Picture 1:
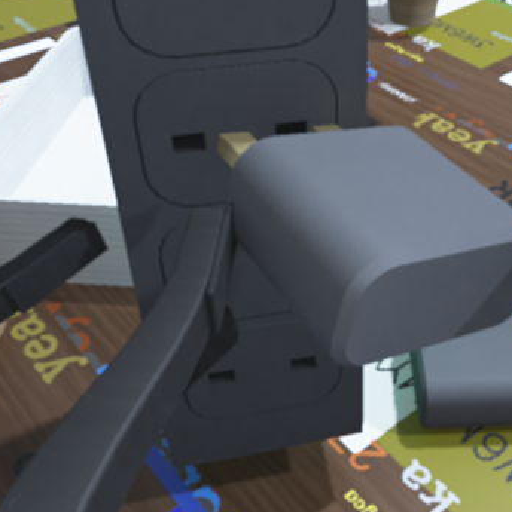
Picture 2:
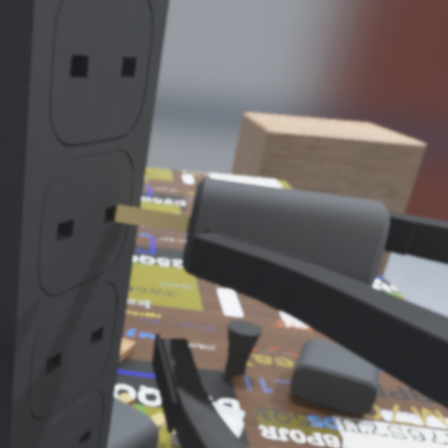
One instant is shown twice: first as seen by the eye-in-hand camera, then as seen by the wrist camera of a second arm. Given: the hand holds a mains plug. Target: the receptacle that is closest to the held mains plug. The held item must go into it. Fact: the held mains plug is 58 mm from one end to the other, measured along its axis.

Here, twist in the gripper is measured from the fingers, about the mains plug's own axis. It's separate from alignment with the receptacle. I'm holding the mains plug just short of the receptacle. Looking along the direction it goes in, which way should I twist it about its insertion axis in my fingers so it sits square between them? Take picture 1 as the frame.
Counterclockwise
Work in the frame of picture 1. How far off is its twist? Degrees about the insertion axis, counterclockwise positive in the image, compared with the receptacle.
-14.4
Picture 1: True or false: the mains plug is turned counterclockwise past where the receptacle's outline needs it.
False
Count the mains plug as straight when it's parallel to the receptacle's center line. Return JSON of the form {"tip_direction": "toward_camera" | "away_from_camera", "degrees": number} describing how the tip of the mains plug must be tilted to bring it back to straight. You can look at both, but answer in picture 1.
{"tip_direction": "away_from_camera", "degrees": 3.9}
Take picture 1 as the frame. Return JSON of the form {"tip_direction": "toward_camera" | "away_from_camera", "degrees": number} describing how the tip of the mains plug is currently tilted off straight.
{"tip_direction": "toward_camera", "degrees": 3.9}
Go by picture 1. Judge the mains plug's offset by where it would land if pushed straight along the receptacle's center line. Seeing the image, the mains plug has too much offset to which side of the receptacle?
The right
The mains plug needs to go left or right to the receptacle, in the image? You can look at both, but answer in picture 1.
Left
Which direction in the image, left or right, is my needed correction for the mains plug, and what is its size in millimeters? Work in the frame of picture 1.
Left, 8 mm
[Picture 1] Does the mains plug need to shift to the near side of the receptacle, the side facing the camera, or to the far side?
far
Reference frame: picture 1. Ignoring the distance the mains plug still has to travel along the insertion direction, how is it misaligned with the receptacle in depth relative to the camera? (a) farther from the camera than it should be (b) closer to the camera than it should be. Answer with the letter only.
b
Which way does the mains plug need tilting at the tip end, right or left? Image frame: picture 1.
Right
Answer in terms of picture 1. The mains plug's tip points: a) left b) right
a
